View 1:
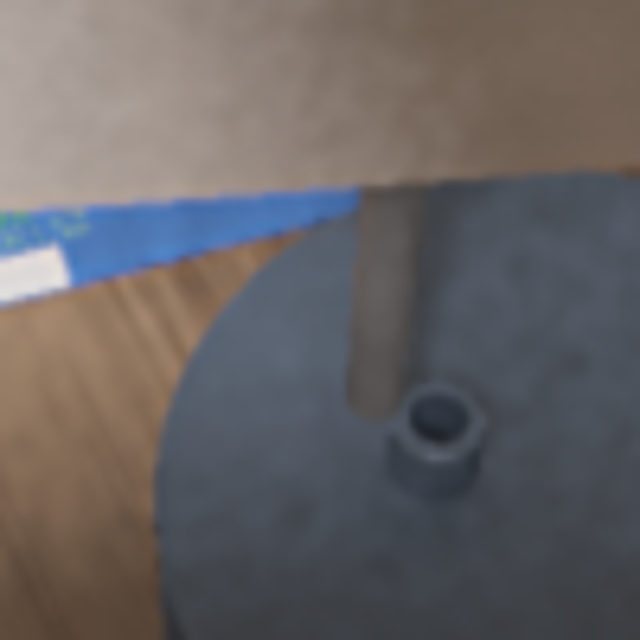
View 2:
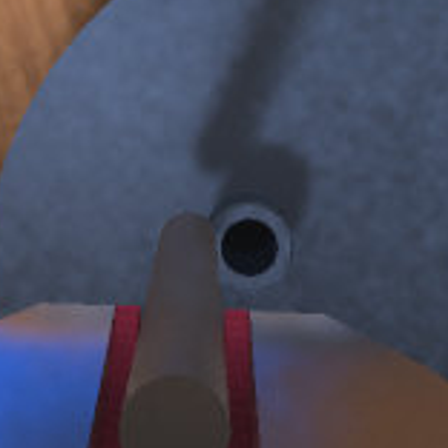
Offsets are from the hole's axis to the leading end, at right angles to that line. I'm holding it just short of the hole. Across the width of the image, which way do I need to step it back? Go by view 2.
To the right.
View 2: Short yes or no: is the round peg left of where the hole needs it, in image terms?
Yes
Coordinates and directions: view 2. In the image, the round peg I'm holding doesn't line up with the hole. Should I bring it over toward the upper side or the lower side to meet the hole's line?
lower
